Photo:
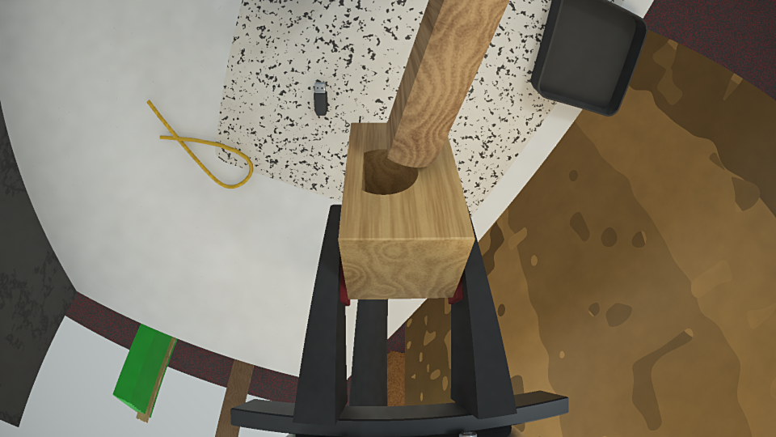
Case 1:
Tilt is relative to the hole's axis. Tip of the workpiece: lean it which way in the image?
Right

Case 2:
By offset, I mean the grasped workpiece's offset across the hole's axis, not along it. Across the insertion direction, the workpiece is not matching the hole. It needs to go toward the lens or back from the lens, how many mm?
Toward the lens, 6.2 mm.

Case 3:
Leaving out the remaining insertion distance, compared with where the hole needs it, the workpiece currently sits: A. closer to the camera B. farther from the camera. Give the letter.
B

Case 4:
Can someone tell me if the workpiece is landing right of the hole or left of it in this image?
It's landing right of it.

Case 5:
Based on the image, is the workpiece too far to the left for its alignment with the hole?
No

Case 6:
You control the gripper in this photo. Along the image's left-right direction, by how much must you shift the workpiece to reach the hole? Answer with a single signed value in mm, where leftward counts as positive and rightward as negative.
+6.4 mm
